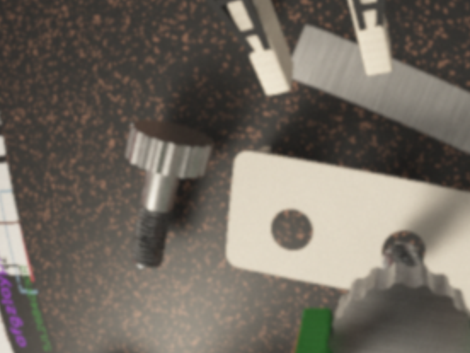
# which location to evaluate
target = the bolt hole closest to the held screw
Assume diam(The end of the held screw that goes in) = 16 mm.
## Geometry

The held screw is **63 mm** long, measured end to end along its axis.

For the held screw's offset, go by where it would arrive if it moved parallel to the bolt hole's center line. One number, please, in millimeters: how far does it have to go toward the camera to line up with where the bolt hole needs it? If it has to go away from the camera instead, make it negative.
+1.3 mm
